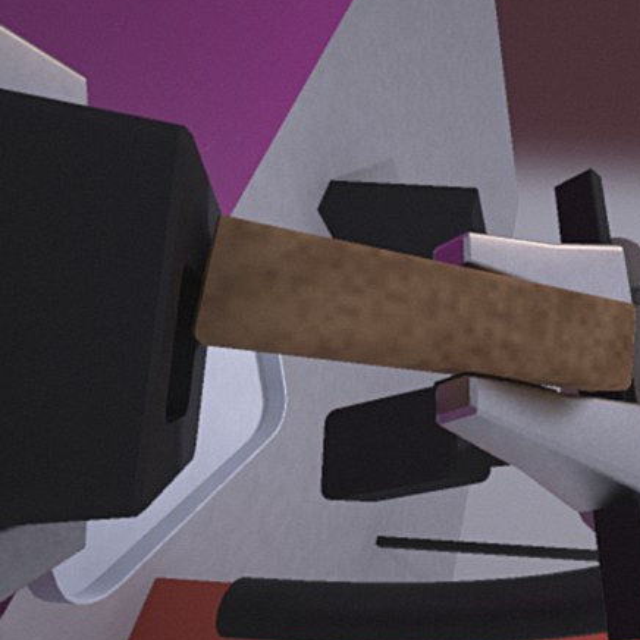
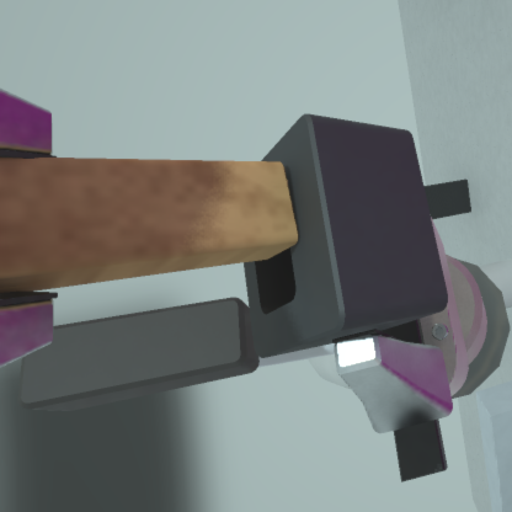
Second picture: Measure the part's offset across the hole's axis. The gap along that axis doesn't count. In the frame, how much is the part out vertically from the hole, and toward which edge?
10.0 mm, toward the top edge
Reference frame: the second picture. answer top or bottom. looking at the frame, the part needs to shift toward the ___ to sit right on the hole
bottom
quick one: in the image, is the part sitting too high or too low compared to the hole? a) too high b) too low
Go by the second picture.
a
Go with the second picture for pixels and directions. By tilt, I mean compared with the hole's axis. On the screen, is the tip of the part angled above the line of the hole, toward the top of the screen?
Yes
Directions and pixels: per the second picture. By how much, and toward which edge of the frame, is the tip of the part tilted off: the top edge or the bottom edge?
4° toward the top edge
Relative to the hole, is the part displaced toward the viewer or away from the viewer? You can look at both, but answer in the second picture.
Toward the viewer
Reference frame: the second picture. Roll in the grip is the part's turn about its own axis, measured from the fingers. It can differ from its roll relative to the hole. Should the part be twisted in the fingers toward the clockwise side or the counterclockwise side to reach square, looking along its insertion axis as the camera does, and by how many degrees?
the clockwise side, 15 degrees
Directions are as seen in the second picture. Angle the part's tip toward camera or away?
toward
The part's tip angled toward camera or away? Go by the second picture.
away
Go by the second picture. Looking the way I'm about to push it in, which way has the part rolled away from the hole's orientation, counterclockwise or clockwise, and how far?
Clockwise, 3°.
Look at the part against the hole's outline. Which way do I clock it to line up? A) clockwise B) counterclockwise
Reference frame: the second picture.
B
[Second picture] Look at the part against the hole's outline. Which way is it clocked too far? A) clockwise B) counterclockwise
A
